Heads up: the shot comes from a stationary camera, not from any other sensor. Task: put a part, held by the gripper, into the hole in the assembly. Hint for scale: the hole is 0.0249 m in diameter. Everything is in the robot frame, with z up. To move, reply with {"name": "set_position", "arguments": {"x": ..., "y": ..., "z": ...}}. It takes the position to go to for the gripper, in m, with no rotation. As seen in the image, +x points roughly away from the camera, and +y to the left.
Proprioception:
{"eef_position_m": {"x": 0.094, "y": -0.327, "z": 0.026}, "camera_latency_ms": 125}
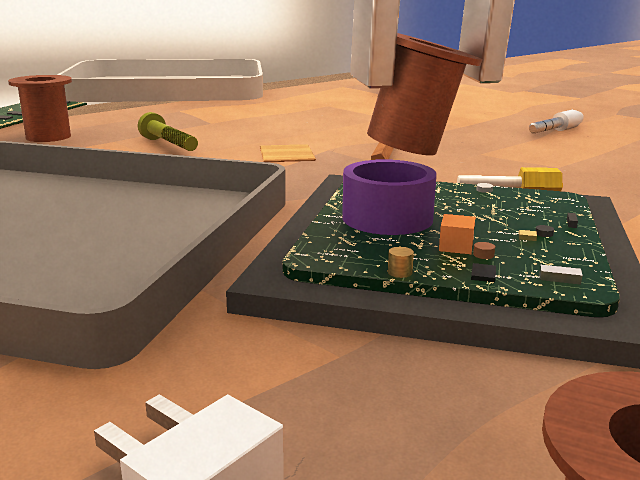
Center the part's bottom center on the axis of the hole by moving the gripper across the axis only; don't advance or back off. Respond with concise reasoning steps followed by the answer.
Now at {"x": 0.094, "y": -0.327, "z": 0.026}
Move by {"x": -0.004, "y": 0.004, "z": 0.000}
x: 0.094 - 0.004 = 0.090
y: -0.327 + 0.004 = -0.323
z: 0.026 + 0.000 = 0.026
=> {"name": "set_position", "arguments": {"x": 0.090, "y": -0.323, "z": 0.026}}

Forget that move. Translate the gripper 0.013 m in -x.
{"name": "set_position", "arguments": {"x": 0.081, "y": -0.327, "z": 0.026}}
